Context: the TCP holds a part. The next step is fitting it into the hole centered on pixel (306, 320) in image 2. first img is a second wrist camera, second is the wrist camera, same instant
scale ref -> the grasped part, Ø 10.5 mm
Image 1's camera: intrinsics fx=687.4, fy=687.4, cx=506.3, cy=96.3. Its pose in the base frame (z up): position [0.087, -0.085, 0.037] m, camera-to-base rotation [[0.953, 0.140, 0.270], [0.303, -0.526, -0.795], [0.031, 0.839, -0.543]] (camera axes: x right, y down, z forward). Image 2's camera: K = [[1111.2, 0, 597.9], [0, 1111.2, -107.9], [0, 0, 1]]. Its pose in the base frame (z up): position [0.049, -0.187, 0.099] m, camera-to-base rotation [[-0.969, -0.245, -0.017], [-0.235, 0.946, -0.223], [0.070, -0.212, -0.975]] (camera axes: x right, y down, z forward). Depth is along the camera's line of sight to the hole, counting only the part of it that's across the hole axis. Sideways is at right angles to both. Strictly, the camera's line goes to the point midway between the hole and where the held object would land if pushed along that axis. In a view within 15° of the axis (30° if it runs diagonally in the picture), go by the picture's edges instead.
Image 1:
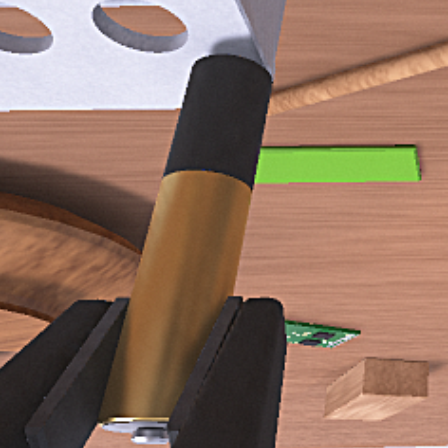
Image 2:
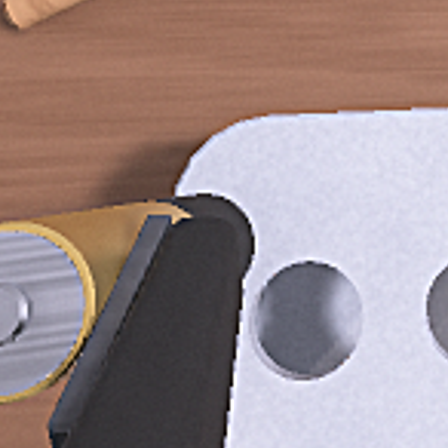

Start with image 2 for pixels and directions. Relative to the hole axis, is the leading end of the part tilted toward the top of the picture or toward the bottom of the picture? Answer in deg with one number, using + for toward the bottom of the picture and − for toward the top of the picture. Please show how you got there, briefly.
Leading end at [201, 248]
30 mm back along its center line: [89, 284]
If it were straight, that would be at [86, 289]
The difference has a component of 4.8 px toward the top of the picture
At about 14.58 px/mm, that's 4.8 / 14.58 = 0.3 mm
Its rear end leans asin(0.3 / 30) = 1° that way, so its leading end points toward the bottom of the picture
=> +1

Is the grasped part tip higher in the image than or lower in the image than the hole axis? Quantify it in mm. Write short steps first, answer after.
Leading end at [201, 248], hole at [306, 320]
Gap along the axis ≈ 2.3 mm
Pushed straight in, it lands at [207, 245]
Its miss has a component of 75.5 px toward the top of the picture
Scale that way ≈ 10.49 px/mm
Offset = 75.5 / 10.49 = 7.2 mm
=> 7.2 mm higher

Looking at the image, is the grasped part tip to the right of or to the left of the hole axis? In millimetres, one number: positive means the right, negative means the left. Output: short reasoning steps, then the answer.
Leading end at [201, 248], hole at [306, 320]
Gap along the axis ≈ 2.3 mm
Pushed straight in, it lands at [207, 245]
Its miss has a component of 103.0 px to the left
Scale that way ≈ 10.14 px/mm
Offset = 103.0 / 10.14 = 10.2 mm
=> -10.2
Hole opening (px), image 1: [141, 26]
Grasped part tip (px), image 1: [233, 74]
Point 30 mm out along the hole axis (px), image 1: [67, 250]
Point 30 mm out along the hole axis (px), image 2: [230, 386]
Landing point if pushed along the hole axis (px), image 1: [236, 60]
